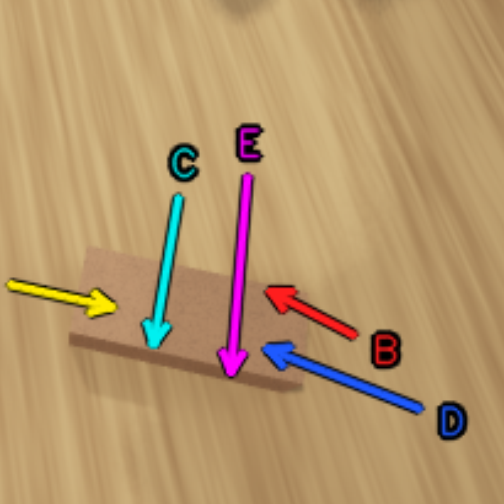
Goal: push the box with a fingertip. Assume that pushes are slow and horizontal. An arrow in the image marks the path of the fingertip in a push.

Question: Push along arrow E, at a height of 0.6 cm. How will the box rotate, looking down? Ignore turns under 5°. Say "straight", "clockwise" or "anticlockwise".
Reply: clockwise
